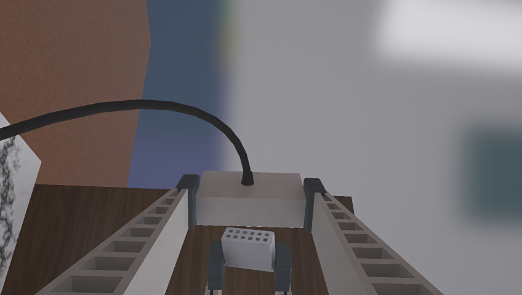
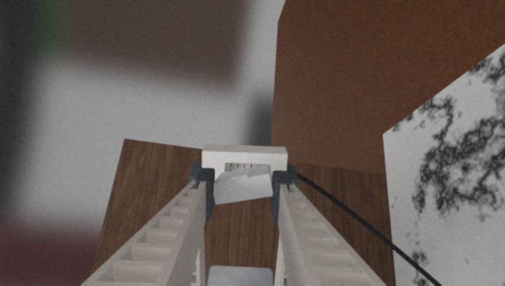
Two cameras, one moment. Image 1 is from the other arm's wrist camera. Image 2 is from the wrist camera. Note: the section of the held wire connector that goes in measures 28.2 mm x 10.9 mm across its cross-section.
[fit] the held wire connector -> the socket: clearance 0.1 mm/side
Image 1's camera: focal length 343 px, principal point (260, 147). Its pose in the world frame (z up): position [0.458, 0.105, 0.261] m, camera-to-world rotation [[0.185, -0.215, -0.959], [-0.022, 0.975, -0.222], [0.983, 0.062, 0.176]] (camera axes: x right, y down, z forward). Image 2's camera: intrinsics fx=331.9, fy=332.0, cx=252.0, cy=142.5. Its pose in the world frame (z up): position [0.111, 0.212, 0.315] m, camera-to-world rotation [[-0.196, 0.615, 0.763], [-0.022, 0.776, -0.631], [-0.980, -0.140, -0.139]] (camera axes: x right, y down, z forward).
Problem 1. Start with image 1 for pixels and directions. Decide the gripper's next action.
Tilt the held wire connector's tail end 6.4° left and 3.5° closer to the camera, pivoting on its leading end. Twist it 13.8° clockwise, as seen from its tail end. Shift the held wire connector 1 mm left and 3 mm closer to the camera. Then slide it straight in.

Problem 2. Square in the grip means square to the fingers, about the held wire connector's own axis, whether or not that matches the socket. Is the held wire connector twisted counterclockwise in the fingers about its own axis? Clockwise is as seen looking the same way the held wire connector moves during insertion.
Yes
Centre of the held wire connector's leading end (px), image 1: (247, 235)
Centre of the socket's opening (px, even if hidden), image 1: (246, 209)
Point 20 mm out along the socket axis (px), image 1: (245, 240)
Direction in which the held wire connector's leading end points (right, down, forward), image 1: [-0.07, -0.89, -0.44]
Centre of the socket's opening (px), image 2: (247, 171)
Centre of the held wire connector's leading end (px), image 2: (246, 177)
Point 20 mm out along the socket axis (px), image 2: (247, 184)
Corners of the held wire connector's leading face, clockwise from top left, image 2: (219, 172), (269, 164), (273, 183), (223, 191)
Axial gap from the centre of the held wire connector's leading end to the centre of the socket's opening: 19 mm
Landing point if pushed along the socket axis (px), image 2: (246, 166)
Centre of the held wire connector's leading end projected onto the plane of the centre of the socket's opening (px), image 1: (248, 206)

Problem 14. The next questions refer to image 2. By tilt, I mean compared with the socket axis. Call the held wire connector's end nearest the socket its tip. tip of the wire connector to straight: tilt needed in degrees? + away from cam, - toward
-3.8°

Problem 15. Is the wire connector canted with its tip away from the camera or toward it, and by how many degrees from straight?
Tip away from the camera, 3.8°
